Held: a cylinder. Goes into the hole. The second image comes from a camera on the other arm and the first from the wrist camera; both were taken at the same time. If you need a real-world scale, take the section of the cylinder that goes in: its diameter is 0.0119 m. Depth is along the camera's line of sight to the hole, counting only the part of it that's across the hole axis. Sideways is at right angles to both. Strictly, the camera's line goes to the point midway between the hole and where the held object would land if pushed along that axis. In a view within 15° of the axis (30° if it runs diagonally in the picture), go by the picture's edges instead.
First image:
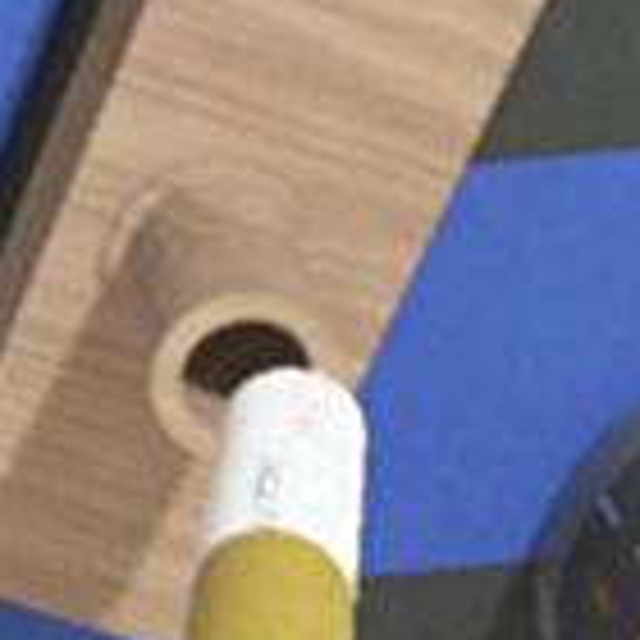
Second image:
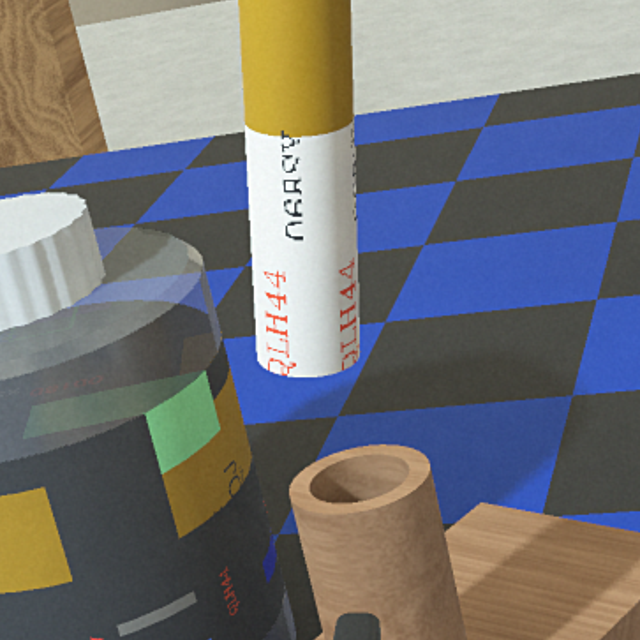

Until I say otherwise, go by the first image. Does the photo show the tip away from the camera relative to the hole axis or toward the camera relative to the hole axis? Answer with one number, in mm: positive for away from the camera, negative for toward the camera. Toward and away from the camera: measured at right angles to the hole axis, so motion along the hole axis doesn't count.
-2.5
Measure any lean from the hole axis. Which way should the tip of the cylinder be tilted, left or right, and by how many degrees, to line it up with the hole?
Left, 10 degrees
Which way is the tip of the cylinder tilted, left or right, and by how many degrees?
Right, 10 degrees
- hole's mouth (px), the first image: (246,380)
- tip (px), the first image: (291,434)
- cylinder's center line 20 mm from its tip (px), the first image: (277,544)
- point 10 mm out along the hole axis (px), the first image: (260,427)
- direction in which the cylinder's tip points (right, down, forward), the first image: [0.23, -0.42, 0.88]
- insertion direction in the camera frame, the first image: [0.05, -0.42, 0.91]
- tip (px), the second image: (308,354)
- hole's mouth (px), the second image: (359,478)
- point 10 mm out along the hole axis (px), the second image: (342,403)
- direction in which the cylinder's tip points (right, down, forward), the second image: [0.06, 0.90, 0.43]
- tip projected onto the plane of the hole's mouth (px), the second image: (340,490)
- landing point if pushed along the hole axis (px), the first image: (263,349)
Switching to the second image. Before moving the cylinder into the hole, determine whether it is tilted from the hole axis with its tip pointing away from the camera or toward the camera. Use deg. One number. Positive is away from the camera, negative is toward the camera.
4
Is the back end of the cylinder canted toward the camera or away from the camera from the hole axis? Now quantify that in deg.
4 degrees toward
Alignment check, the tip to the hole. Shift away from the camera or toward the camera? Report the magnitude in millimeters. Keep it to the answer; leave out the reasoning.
2.2 mm away
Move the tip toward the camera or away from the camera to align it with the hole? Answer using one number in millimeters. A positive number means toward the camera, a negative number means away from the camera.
-2.2
